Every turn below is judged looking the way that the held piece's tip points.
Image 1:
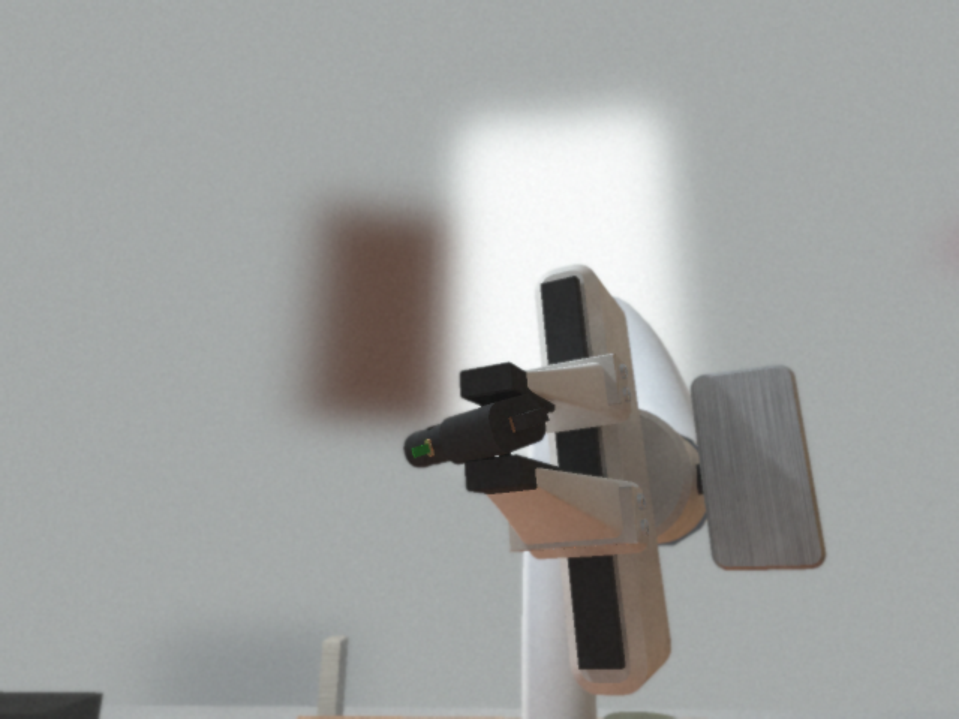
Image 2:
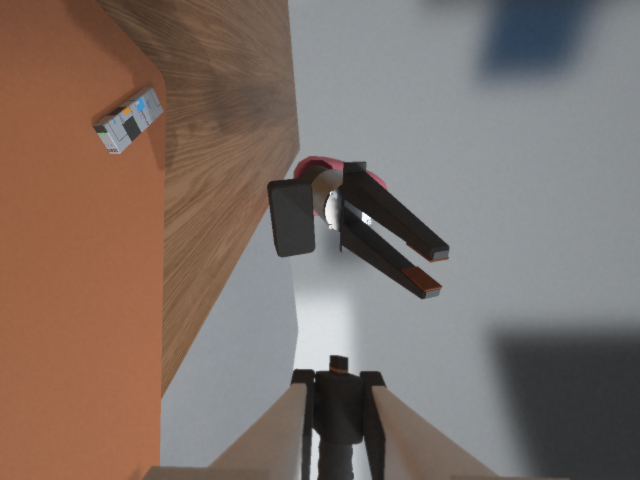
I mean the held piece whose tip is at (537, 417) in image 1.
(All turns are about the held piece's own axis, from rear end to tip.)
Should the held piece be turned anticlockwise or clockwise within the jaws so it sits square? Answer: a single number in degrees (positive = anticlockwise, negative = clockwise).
17
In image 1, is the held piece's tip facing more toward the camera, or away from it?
toward
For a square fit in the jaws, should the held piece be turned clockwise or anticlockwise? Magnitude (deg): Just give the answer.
anticlockwise, 17°
